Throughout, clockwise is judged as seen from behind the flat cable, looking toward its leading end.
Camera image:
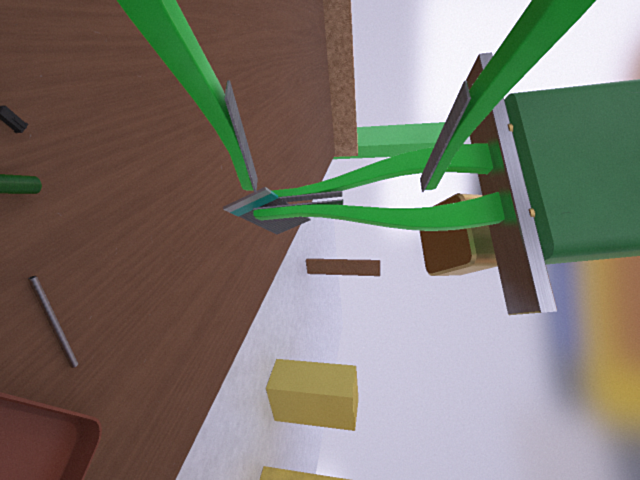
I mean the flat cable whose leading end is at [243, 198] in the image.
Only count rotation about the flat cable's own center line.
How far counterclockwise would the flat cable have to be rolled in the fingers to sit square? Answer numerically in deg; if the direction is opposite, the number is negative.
12.2
